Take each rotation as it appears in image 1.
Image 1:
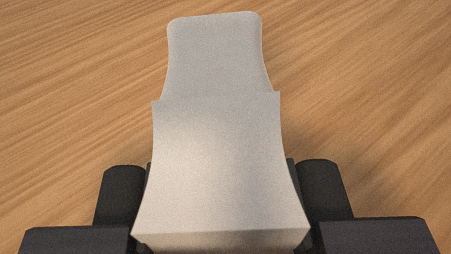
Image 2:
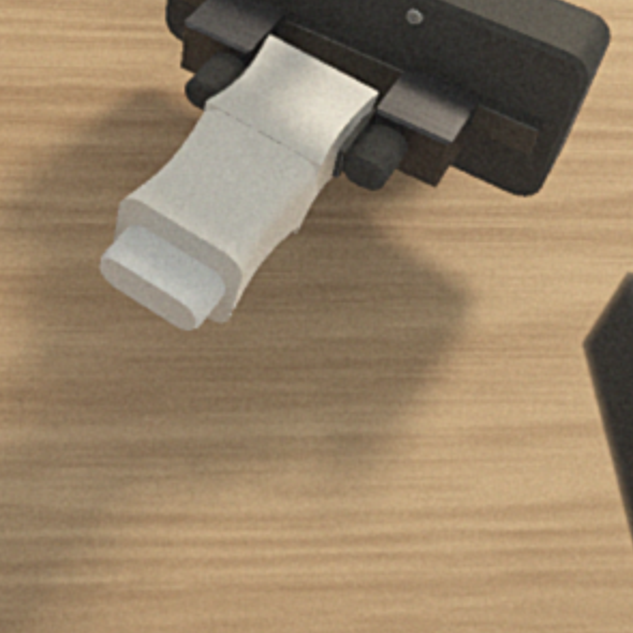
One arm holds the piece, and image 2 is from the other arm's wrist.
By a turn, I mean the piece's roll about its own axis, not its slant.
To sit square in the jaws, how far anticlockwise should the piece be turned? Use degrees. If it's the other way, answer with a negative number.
-4
